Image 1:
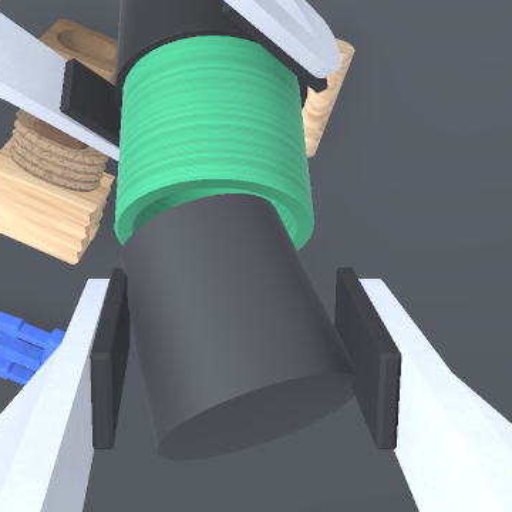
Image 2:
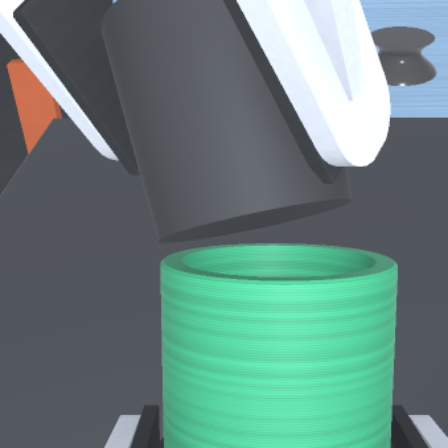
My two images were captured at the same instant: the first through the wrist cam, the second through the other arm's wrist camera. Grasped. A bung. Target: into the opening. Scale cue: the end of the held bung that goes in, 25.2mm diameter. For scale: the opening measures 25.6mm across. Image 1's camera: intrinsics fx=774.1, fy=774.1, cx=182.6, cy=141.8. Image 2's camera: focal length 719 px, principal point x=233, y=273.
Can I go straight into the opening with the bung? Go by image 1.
Not yet. Tilt the bung's back end 16° to the left, pivoting on its leading end. Move the bung 2 mm to the right and 8 mm away from the viewer. Then push it straight in.
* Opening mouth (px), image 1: x=214, y=231
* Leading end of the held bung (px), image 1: x=199, y=240
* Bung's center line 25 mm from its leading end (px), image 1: x=258, y=411
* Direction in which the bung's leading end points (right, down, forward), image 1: [-0.28, -0.78, 0.56]
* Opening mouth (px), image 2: x=277, y=259
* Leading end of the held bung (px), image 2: x=254, y=222
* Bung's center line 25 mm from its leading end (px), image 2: x=212, y=19
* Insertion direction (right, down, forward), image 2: [0.00, 0.98, 0.18]
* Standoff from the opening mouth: 6 mm
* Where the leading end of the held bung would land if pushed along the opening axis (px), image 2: x=254, y=268
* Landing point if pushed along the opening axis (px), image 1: x=199, y=206
